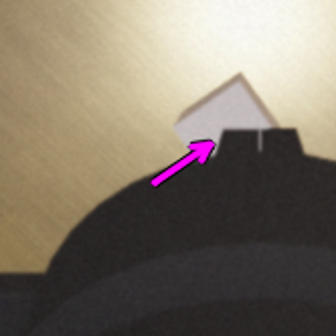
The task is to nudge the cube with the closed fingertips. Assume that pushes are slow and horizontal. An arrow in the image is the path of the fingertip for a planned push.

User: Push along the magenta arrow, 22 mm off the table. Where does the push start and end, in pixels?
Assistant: From [154, 182] to [210, 144]

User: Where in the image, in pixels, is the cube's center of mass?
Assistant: [230, 128]

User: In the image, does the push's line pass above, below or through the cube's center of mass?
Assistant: Through it

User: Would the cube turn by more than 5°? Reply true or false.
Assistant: false
